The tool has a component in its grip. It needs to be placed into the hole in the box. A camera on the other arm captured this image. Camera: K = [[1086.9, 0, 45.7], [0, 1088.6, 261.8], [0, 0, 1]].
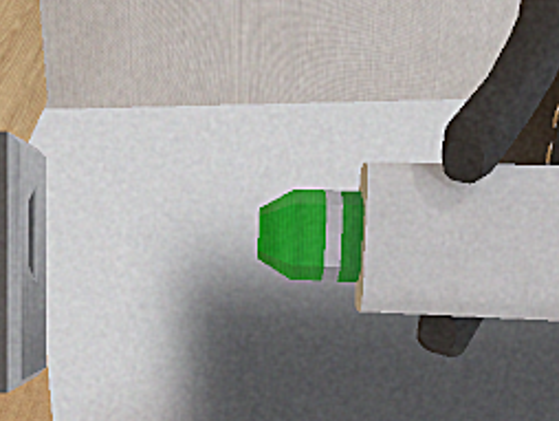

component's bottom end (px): [258, 233]
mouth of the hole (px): [32, 234]
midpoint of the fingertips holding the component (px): [450, 251]
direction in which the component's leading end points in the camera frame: [-0.98, -0.04, 0.19]
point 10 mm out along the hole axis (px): [111, 233]
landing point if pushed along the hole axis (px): [40, 234]
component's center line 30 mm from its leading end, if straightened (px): [508, 232]

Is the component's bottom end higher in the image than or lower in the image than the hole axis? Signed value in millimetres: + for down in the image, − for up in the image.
0.0

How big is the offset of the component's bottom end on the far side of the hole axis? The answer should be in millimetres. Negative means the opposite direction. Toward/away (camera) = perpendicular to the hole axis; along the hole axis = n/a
5.4

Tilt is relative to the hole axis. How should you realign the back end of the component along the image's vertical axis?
Tilt it up

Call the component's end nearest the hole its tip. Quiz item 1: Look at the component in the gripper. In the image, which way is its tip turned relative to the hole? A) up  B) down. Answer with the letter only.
A
